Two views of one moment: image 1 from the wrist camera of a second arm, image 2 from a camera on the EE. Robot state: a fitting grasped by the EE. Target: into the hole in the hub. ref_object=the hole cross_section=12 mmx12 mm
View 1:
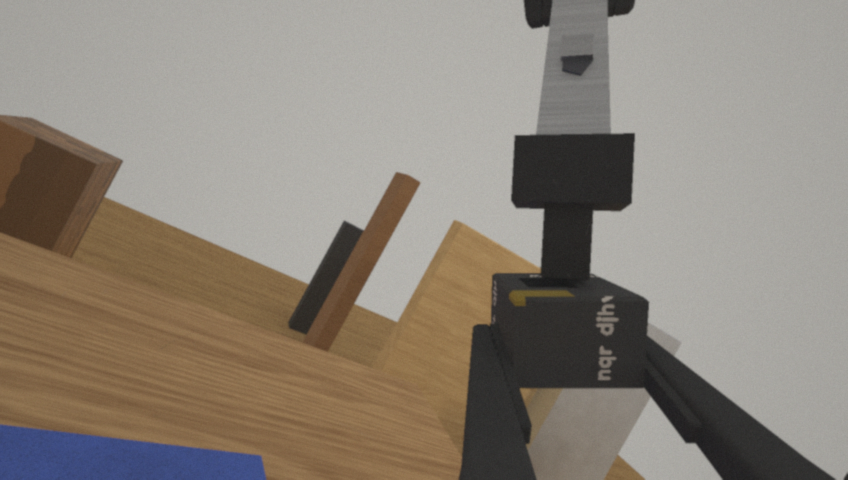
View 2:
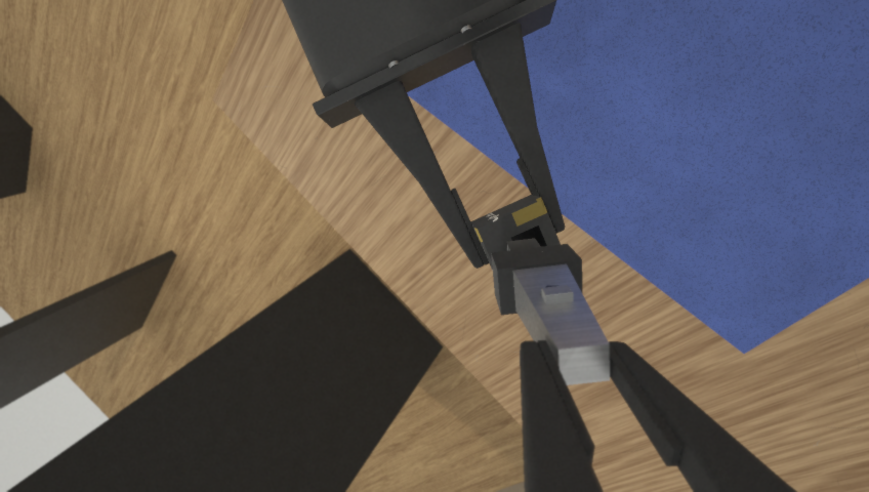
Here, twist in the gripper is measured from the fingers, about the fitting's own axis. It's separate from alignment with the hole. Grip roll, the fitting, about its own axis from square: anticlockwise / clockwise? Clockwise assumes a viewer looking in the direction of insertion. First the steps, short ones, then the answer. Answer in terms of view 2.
Across its tip, its midline runs from [507, 254] to [534, 251]
Square in the fingers, that would run from [507, 252] to [534, 253]
So it's rolled about 8° anticlockwise
Final answer: anticlockwise
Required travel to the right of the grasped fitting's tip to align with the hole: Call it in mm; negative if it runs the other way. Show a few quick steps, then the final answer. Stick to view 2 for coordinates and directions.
Tip at [521, 253], hole at [530, 244]
Gap along the axis ≈ 1.0 mm
Pushed straight in, it lands at [520, 252]
Its miss has a component of 9.5 px to the left
Scale that way ≈ 2.49 px/mm
Offset = 9.5 / 2.49 = 3.8 mm
Final answer: +3.8
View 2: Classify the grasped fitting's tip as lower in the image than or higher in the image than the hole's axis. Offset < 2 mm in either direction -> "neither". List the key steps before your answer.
Tip at [521, 253], hole at [530, 244]
Gap along the axis ≈ 1.0 mm
Pushed straight in, it lands at [520, 252]
Its miss has a component of 7.7 px toward the bottom of the picture
Scale that way ≈ 2.45 px/mm
Offset = 7.7 / 2.45 = 3.1 mm
Final answer: lower
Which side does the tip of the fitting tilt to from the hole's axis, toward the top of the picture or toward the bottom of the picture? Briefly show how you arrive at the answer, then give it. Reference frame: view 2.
Tip at [521, 253]
50 mm back along its center line: [552, 309]
If it were straight, that would be at [553, 285]
The difference has a component of 24.2 px toward the bottom of the picture
At about 3.33 px/mm, that's 24.2 / 3.33 = 7.3 mm
Its back end leans asin(7.3 / 50) = 8° that way, so its tip points toward the top of the picture
Final answer: up
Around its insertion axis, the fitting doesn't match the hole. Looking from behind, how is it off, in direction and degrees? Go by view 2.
Clockwise by 17°
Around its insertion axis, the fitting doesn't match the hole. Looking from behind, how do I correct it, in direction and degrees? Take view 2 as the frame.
Counter-clockwise by 17°
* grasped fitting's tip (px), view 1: [563, 277]
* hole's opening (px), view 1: [546, 282]
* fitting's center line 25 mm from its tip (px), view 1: [569, 179]
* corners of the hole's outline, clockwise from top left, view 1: [517, 277], [562, 278], [579, 287], [528, 287]
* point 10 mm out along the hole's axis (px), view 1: [548, 242]
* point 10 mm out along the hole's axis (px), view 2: [535, 249]
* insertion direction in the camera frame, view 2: [0.00, -0.17, 0.98]
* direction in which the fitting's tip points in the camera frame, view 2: [-0.01, -0.32, 0.95]
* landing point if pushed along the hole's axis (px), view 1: [563, 281]
